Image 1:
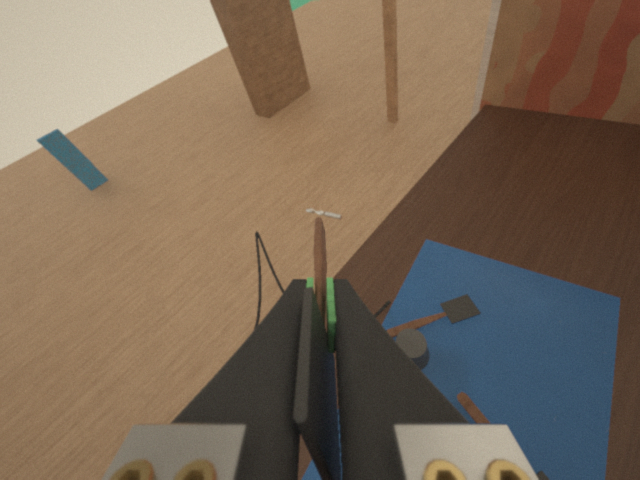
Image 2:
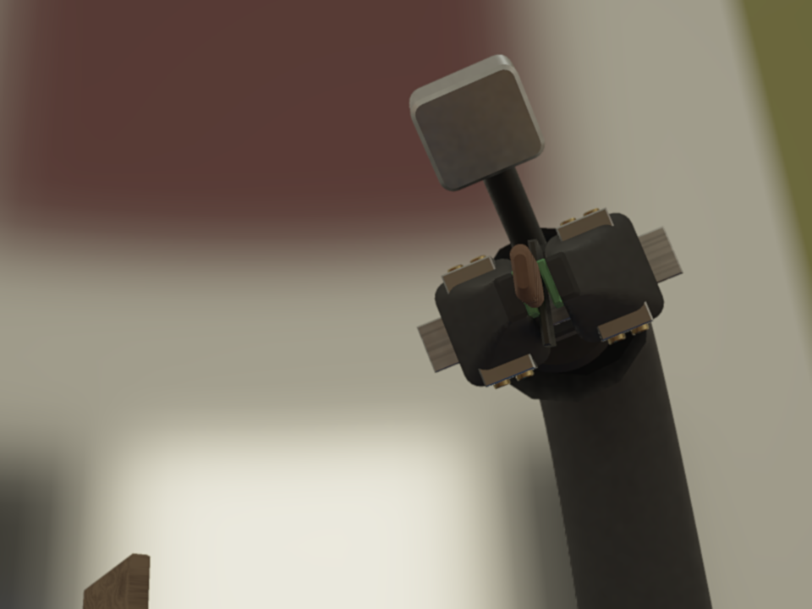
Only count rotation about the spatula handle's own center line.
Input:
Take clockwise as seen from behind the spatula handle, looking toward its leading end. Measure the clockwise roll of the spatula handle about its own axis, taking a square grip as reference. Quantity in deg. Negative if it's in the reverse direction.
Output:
-14
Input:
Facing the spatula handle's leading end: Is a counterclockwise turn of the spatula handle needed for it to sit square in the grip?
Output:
Yes
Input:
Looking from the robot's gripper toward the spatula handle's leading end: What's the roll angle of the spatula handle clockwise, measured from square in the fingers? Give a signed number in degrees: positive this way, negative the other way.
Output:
-14
